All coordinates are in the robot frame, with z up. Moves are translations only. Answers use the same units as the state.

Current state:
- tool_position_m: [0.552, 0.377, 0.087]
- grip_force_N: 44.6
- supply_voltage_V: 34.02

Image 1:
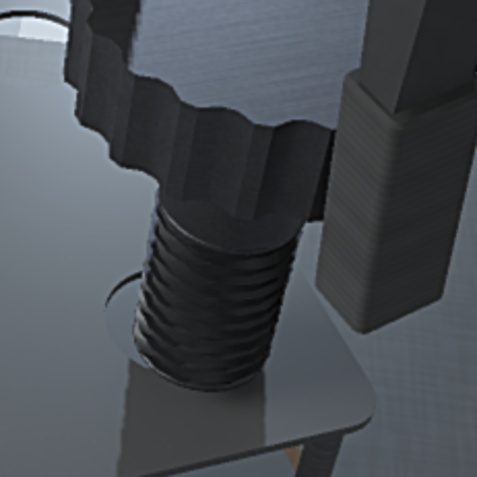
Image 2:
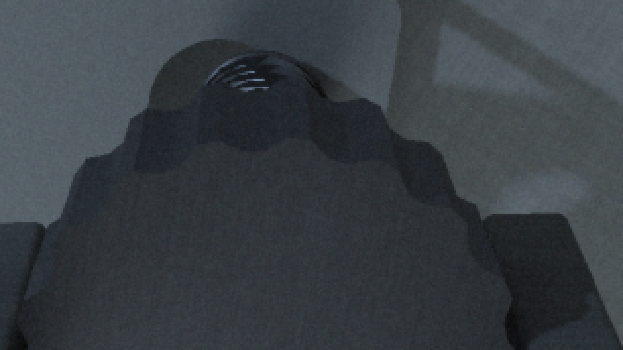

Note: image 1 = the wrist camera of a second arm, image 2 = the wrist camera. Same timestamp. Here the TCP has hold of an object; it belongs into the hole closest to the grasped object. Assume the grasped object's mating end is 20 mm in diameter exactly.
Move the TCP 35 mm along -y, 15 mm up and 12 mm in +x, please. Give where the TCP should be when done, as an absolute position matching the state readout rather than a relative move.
[0.564, 0.342, 0.102]
